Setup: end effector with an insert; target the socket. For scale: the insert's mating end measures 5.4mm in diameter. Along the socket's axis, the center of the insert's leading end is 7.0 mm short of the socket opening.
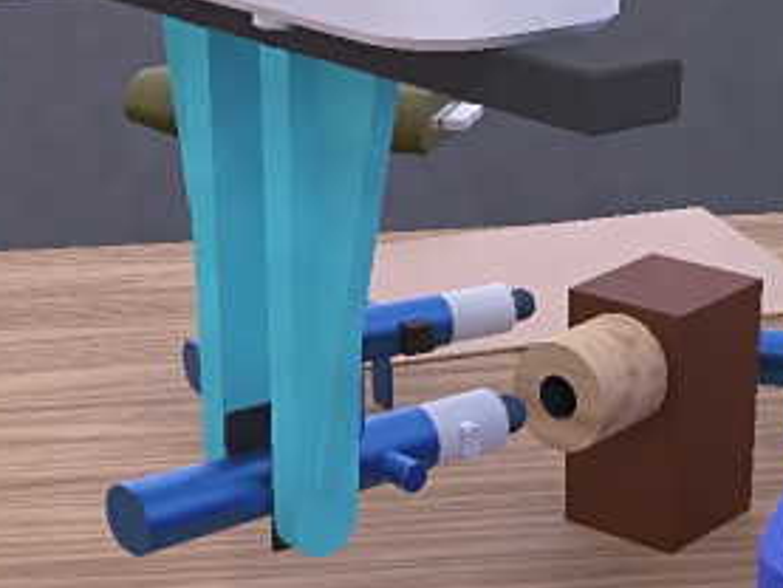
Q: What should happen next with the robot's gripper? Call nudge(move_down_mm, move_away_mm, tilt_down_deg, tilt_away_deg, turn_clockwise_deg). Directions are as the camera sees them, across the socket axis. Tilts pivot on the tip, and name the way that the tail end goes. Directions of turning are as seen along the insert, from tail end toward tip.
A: nudge(0.7, -1.2, 8, -8, 0)
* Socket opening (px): (558,397)
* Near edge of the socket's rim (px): (573,390)
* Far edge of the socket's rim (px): (542,404)
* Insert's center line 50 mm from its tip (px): (199,500)
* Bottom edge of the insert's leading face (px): (522,425)
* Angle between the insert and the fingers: 90 degrees
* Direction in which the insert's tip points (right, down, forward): [0.80, -0.25, 0.55]
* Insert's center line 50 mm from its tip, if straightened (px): (249,537)
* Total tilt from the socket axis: 11 degrees
